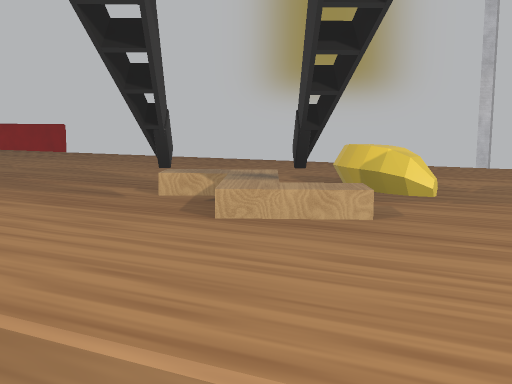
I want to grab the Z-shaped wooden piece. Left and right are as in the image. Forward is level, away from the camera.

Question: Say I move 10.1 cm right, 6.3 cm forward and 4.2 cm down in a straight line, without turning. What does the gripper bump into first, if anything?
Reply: The Z-shaped wooden piece
